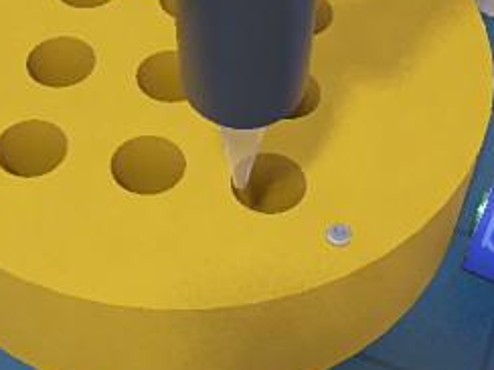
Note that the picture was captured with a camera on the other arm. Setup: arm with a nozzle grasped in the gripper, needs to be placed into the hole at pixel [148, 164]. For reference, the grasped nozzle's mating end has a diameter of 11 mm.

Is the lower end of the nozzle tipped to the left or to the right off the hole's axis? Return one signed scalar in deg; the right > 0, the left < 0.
1
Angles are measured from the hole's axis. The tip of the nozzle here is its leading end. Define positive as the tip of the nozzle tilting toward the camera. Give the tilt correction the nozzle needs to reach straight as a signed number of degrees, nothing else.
10
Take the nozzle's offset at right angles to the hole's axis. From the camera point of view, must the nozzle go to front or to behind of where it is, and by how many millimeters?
To behind, 11.1 mm
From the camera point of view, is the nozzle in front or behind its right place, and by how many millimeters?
In front, 11.1 mm
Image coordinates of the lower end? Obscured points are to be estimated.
[240, 183]
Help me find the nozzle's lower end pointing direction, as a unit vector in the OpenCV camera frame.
[0.07, 0.36, 0.93]
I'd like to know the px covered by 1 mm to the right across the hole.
5.2
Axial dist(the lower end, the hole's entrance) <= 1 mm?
No
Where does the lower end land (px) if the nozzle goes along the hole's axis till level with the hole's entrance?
[238, 211]
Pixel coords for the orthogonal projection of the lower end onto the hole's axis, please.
[146, 136]
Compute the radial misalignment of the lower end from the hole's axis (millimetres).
20.3 mm
